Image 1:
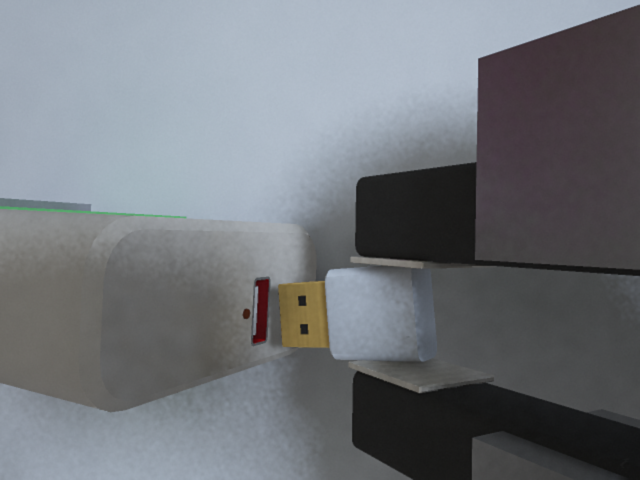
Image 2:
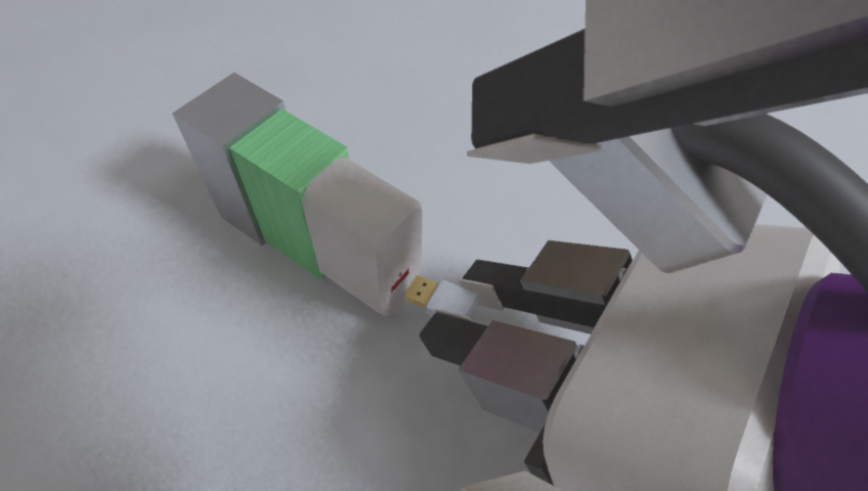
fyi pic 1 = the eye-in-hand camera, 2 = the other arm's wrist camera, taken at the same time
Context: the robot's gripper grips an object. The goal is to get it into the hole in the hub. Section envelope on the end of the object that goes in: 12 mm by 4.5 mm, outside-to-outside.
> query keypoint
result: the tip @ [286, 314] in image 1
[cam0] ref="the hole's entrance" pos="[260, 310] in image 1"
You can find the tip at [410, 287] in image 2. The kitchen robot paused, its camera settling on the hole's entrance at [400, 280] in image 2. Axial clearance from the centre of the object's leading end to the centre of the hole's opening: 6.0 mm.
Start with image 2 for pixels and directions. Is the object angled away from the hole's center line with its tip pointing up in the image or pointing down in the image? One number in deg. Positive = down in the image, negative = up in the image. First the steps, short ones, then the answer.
Tip at [410, 287]
20 mm back along its center line: [451, 303]
If it were straight, that would be at [447, 311]
The difference has a component of 8.7 px up in the image
At about 2.33 px/mm, that's 8.7 / 2.33 = 3.7 mm
Its tail end leans asin(3.7 / 20) = 11° that way, so its tip points down in the image
Answer: 11
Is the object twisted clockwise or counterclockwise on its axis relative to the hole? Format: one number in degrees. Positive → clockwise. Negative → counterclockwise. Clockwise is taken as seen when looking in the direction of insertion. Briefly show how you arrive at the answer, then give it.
Across its tip, its midline runs from [404, 297] to [417, 277]
Matched to the hole, that would run from [404, 297] to [417, 277]
So it's rolled about 0°
Answer: 0
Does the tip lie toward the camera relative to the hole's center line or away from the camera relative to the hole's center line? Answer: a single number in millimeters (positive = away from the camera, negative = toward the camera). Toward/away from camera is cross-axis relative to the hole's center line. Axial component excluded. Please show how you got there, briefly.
Image 2: tip at [410, 287], hole at [400, 280]
Image 1: tip at [286, 314], hole at [260, 310]
Let g be the gap along the axis, d the offset away from image 2's camera, and s the offset downward in image 2
s ≈ -0.1 mm
In image 2 it looks 5.7 mm out along the axis: 0.94 g + 0.33 d = 5.7
In image 1 it looks 0.0 mm across the axis (down is positive): -0.57 d + 0.82 s = 0.0
Solving: g = 6.1 mm, d = -0.1 mm
Answer: -0.1
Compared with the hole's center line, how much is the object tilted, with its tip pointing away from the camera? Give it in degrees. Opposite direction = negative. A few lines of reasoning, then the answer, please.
Tip at [410, 287]
20 mm back along its center line: [451, 303]
If it were straight, that would be at [447, 311]
The difference has a component of 0.6 px toward the camera
At about 0.55 px/mm, that's 0.6 / 0.55 = 1.1 mm
Its tail end leans asin(1.1 / 20) = 3° that way, so its tip points away from the camera
Answer: 3
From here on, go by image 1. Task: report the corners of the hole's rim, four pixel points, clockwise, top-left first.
[255, 280], [269, 278], [266, 340], [252, 344]
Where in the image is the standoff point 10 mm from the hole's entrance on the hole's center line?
[304, 316]
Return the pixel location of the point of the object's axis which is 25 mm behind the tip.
[401, 311]
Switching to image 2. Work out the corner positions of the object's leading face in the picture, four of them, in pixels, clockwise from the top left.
[416, 274], [418, 280], [404, 300], [403, 294]
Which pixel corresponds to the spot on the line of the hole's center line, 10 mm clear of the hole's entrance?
[418, 292]
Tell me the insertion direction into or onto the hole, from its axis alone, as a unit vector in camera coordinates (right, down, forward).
[-0.81, -0.50, 0.32]
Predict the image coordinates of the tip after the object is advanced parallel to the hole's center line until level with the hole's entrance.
[400, 280]
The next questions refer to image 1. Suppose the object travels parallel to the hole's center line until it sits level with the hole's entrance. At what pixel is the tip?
[260, 310]
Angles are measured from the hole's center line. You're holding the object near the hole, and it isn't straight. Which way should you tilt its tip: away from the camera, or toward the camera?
toward
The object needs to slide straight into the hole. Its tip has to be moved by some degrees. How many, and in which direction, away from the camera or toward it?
9 degrees, toward the camera.
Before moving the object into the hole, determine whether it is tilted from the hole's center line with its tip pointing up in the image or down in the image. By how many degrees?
Down, 7°
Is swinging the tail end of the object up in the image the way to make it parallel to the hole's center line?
No
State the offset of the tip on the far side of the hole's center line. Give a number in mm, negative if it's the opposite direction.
-0.1
